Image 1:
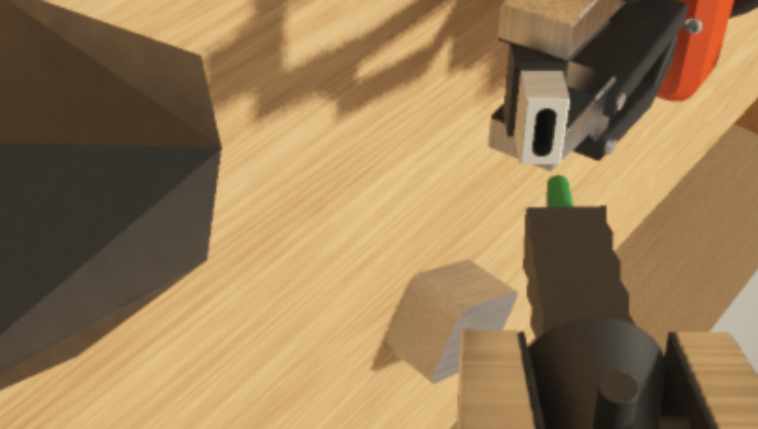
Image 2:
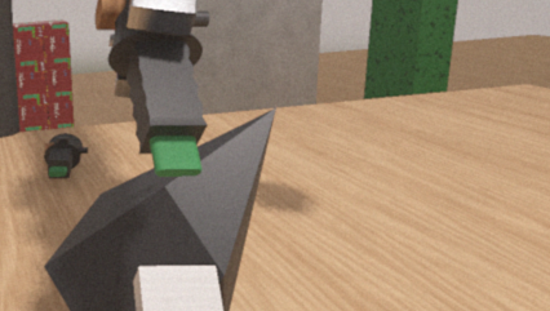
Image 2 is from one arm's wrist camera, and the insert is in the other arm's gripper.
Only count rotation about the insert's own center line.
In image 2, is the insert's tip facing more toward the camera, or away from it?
Toward
